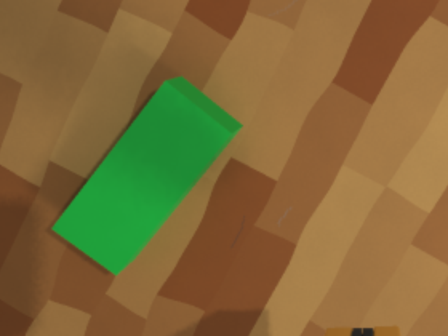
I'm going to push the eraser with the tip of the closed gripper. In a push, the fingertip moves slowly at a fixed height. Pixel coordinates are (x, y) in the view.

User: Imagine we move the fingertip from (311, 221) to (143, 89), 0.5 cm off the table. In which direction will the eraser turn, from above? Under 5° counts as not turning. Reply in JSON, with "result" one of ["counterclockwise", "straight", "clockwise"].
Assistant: {"result": "counterclockwise"}
